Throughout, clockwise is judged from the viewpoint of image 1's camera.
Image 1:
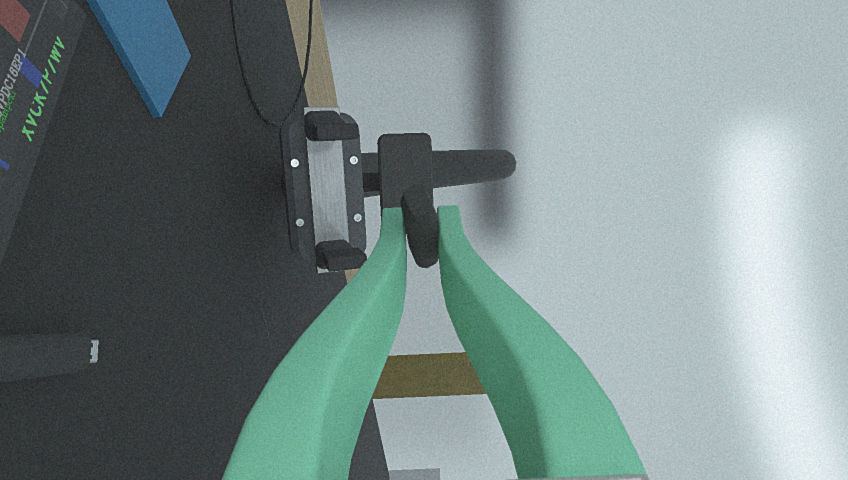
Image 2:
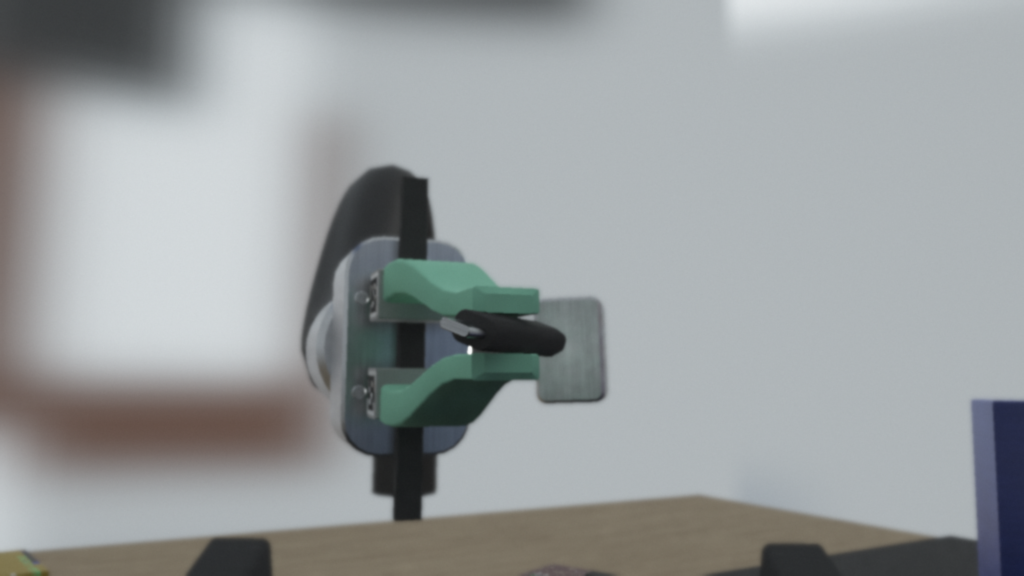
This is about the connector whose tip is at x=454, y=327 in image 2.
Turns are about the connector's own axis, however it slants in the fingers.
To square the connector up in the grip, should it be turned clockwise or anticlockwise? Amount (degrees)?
Clockwise, 19 deg
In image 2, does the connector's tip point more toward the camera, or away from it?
Toward
